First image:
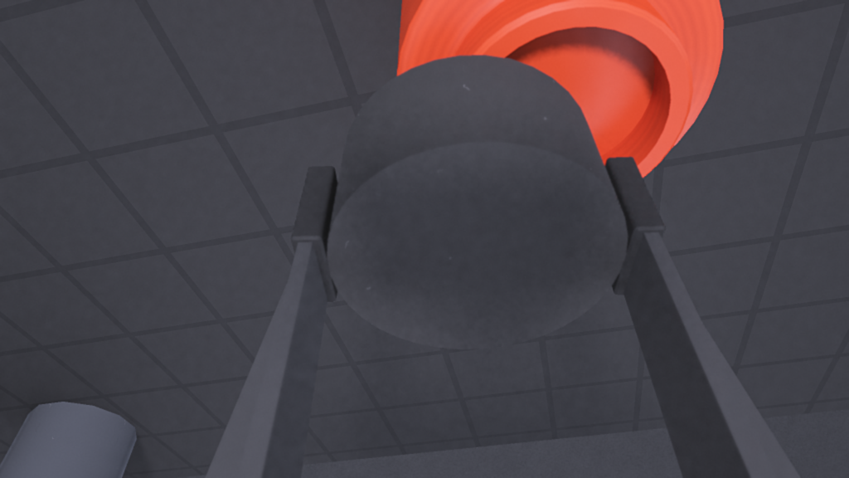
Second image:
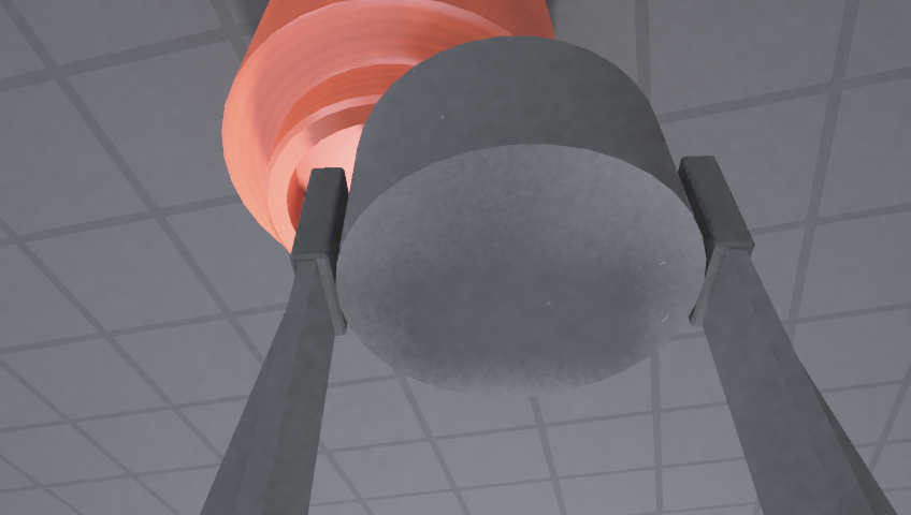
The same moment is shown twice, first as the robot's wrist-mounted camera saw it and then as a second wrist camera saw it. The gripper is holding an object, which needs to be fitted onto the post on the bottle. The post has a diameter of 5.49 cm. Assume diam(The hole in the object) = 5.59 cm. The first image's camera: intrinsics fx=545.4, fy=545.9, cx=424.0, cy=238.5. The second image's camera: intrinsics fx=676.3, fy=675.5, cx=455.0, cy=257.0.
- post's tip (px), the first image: (566, 124)
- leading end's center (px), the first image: (466, 170)
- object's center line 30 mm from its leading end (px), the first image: (475, 263)
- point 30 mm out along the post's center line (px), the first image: (596, 213)
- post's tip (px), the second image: (397, 213)
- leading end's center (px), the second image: (507, 177)
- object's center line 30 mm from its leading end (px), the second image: (518, 291)
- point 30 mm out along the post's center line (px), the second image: (386, 325)
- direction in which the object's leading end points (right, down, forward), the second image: [0.00, -0.70, 0.71]
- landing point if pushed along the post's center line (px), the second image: (507, 170)
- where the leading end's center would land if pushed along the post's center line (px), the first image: (466, 164)

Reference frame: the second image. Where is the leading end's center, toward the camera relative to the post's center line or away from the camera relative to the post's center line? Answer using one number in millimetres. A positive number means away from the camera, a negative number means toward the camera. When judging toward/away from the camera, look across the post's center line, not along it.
-11.5

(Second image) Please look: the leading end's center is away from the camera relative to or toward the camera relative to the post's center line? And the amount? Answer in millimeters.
toward, 11.5 mm

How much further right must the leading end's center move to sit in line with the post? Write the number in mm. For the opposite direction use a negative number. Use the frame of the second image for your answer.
-22.1

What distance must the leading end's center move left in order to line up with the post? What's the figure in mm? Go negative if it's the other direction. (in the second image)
22.1

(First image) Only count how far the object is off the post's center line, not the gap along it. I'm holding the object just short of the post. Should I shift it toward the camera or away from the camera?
I should shift it toward the camera.

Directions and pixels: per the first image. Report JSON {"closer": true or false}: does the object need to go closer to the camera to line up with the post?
{"closer": true}
